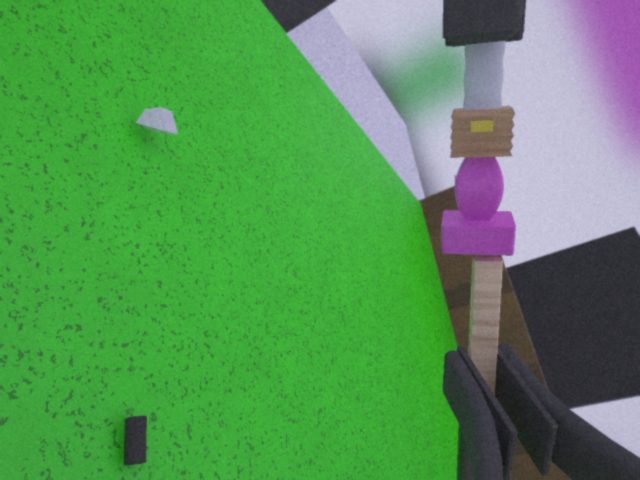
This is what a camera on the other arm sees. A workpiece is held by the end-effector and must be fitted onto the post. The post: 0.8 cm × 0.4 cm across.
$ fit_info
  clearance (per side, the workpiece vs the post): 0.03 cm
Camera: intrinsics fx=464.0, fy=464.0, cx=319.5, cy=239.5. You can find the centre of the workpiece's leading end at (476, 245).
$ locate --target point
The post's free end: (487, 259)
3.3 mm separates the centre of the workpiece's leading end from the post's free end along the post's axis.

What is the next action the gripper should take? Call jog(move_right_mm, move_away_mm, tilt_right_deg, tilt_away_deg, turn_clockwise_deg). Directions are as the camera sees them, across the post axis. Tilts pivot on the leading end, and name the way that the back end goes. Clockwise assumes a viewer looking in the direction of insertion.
jog(3.3, -2.6, 0, 5, -9)

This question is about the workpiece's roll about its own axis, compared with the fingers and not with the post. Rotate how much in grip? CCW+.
-10°

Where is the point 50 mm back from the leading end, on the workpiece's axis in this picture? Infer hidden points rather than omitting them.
(483, 65)

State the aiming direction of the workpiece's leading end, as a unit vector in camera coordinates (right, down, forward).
[0.07, 0.94, 0.33]

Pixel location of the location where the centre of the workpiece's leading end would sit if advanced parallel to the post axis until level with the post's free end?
(475, 256)
